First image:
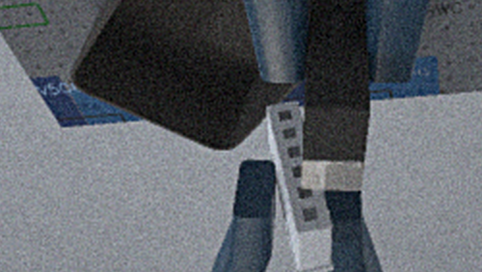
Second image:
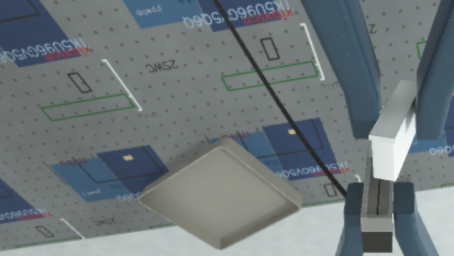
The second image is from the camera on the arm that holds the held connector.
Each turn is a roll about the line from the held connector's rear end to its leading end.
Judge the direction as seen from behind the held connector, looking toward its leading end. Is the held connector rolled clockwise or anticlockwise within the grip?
Clockwise
